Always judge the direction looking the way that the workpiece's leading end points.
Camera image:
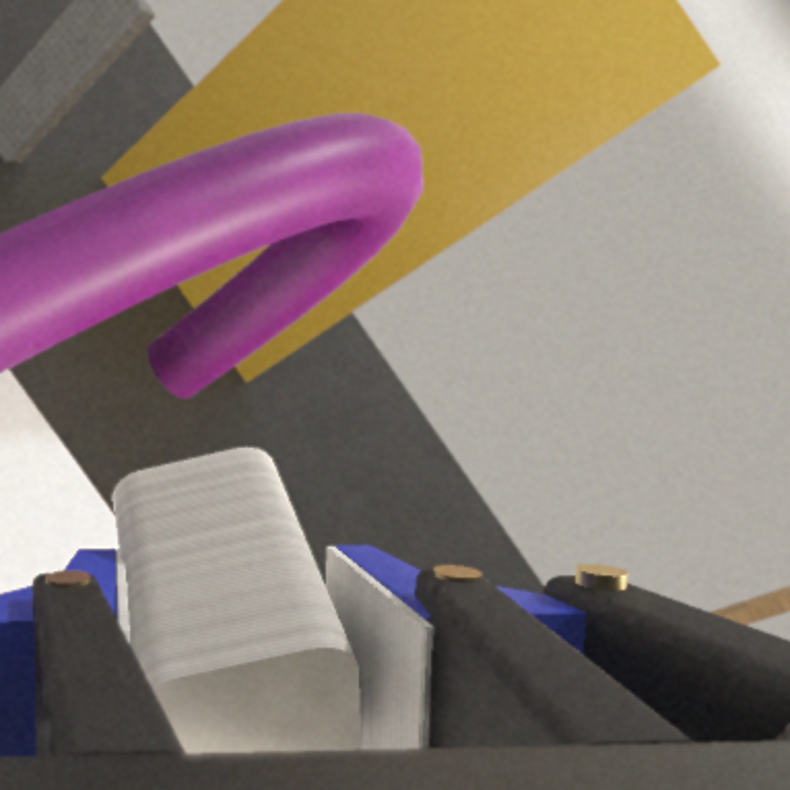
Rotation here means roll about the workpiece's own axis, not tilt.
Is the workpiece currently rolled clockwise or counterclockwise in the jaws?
Counterclockwise
